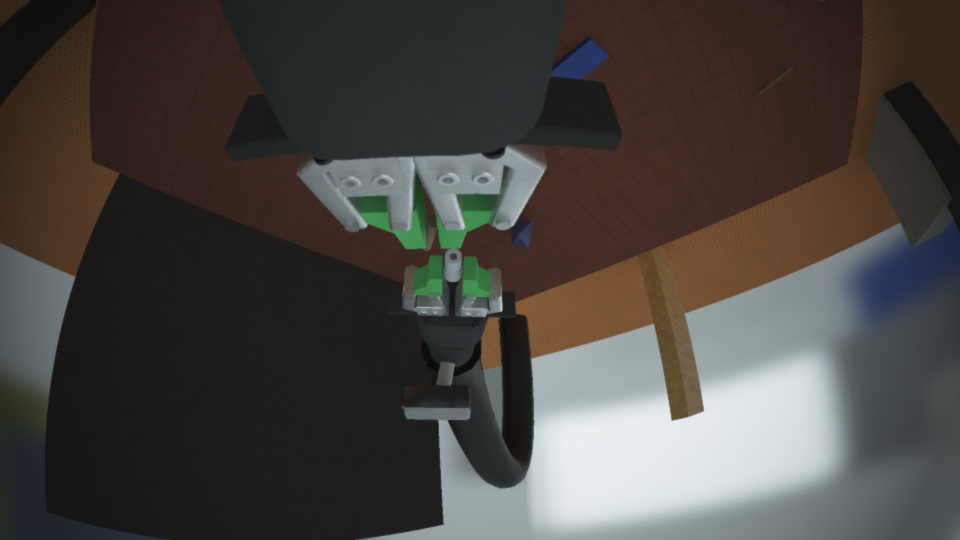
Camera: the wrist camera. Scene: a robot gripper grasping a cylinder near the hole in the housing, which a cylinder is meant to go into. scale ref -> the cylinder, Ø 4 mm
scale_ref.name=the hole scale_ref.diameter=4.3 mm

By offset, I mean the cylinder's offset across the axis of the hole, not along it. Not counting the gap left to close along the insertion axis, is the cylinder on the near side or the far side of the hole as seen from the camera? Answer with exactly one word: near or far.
near
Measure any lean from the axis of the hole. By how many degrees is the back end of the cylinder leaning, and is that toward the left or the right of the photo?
5°, toward the right.
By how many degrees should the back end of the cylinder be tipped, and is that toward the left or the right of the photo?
5°, toward the left.
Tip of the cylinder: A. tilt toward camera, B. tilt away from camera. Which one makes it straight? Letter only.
A
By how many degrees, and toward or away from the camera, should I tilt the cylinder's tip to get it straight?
20 degrees, toward the camera.
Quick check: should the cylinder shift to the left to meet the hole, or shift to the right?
It should shift to the right.
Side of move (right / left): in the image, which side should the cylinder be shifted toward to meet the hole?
Right
